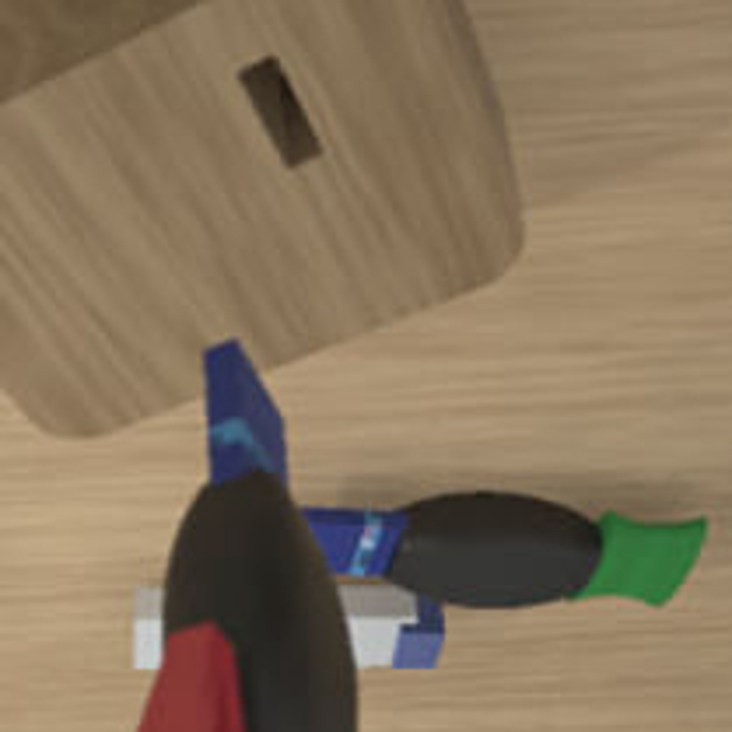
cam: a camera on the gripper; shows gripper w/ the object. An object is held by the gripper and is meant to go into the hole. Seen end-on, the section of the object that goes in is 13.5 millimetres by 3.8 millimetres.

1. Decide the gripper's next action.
Shift the object 6.3 mm to the right and 2.8 mm toward the viewer. Then guide it straight in.
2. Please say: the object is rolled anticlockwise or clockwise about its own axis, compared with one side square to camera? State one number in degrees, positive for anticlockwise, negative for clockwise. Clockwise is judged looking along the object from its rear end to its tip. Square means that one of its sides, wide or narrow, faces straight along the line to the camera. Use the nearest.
21
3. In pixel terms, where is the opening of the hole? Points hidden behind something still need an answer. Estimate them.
(282, 115)
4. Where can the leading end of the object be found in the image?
(244, 383)
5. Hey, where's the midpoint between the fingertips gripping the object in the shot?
(259, 715)
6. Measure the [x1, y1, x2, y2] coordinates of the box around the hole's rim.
[236, 54, 325, 171]
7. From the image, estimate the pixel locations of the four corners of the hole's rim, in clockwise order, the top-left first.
(236, 73), (276, 54), (325, 154), (288, 171)
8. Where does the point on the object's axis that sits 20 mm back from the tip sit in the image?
(253, 531)
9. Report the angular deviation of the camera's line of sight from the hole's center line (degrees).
37 degrees
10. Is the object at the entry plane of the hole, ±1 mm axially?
no
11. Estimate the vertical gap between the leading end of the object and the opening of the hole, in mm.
38.8 mm
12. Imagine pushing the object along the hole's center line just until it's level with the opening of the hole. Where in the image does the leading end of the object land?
(230, 142)
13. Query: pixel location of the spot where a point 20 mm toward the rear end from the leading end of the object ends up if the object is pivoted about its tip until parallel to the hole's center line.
(253, 531)
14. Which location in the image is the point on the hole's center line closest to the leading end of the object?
(303, 358)
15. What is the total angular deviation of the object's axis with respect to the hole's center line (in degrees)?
0 degrees
